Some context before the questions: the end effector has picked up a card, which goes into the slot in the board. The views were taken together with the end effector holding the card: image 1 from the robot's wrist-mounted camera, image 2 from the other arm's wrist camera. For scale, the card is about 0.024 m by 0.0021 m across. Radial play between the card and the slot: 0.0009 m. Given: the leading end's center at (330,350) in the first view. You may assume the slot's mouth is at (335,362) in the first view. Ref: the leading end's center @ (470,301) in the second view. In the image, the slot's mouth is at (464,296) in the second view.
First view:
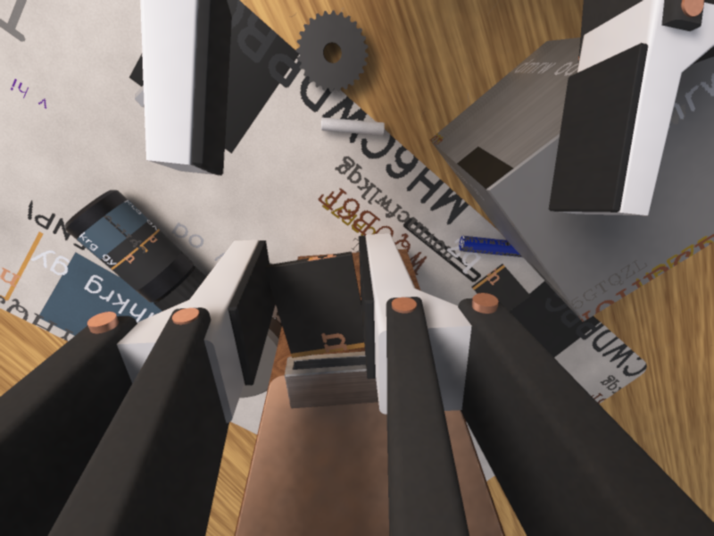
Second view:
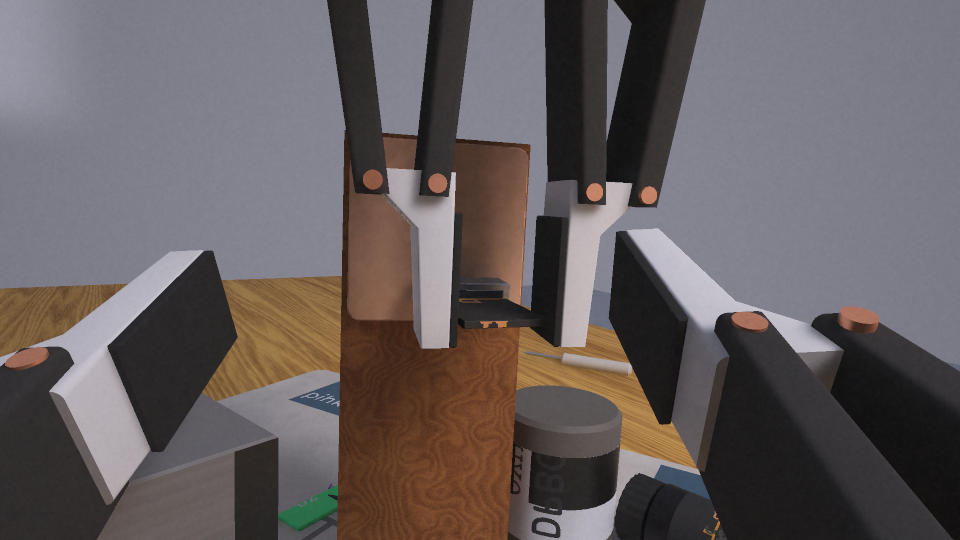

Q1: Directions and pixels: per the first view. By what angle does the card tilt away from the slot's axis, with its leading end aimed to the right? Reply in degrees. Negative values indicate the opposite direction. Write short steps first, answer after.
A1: Leading end at (330,350)
30 mm back along its center line: (309,265)
If it were straight, that would be at (320,264)
The difference has a component of 10.9 px to the left
At about 3.66 px/mm, that's 10.9 / 3.66 = 3.0 mm
Its back end leans asin(3.0 / 30) = 6° that way, so its leading end points to the right
So: 6
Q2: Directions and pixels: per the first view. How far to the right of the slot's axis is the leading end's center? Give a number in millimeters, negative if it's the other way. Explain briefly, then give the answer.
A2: Leading end at (330,350), slot at (335,362)
Gap along the axis ≈ 3.7 mm
Pushed straight in, it lands at (331,359)
Its miss has a component of 3.1 px to the left
Scale that way ≈ 3.22 px/mm
Offset = 3.1 / 3.22 = 1.0 mm
So: -1.0
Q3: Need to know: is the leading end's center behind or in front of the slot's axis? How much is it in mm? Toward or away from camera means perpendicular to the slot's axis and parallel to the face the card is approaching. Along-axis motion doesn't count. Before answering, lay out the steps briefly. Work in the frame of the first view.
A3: The first view: leading end at (330,350), slot at (335,362)
The second view: leading end at (470,301), slot at (464,296)
Let g be the gap along the axis, d the offset away from the first view's camera, and s the offset to the right in the first view
s ≈ -1.0 mm
In the first view it looks 3.6 mm out along the axis: 0.75 g + 0.66 d = 3.6
In the second view it looks 0.2 mm across the axis (down is positive): 0.71 d + 0.7 s = 0.2
Solving: g = 3.7 mm, d = 1.3 mm
So: behind, 1.3 mm
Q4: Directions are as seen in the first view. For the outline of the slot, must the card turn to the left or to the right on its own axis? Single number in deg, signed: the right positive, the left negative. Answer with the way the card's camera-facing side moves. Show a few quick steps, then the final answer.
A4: Across its leading end, its midline runs from (292,356) to (368,344)
Matched to the slot, that would run from (292,356) to (368,344)
So it's rolled about 0°
So: 0
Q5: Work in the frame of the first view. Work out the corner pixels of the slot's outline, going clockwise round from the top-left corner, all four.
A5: (294,360), (375,354), (376,363), (292,369)
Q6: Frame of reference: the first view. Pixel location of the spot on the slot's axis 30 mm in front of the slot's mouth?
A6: (325,278)
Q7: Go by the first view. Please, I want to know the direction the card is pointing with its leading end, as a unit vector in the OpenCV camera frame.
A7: [0.16, 0.88, 0.45]
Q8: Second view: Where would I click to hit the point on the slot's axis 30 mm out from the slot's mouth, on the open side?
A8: (486,315)
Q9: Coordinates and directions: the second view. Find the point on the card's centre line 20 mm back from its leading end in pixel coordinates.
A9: (491,314)
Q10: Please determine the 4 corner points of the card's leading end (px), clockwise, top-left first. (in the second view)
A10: (434,298), (505,298), (504,304), (433,305)
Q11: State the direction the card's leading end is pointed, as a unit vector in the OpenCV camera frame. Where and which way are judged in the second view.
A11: [-0.32, -0.13, 0.94]
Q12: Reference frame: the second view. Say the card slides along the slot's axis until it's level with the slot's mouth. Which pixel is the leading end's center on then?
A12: (467,299)
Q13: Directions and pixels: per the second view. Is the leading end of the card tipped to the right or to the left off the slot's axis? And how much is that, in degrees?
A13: left, 6 degrees
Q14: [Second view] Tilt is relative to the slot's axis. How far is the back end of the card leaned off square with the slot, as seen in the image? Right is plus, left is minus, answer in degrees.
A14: 6°
